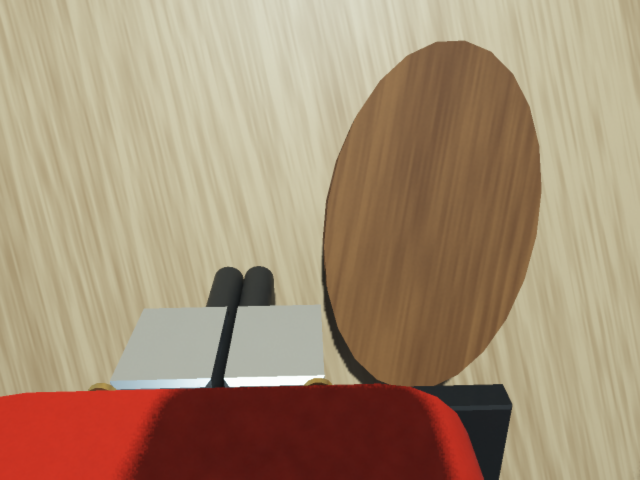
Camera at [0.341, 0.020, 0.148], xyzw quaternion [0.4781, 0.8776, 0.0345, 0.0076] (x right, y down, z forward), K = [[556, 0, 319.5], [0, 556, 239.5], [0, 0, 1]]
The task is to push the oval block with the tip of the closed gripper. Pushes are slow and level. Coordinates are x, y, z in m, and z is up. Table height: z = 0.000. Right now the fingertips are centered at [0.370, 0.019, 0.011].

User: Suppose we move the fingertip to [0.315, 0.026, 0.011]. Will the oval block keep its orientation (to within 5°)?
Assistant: No

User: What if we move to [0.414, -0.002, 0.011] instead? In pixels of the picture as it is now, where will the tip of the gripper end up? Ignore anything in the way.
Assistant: [77, 401]

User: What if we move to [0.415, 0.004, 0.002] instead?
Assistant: [110, 403]

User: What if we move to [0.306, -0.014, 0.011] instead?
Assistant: [270, 2]

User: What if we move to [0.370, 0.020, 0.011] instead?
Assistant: [248, 299]

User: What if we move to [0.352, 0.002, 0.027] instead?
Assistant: [212, 198]
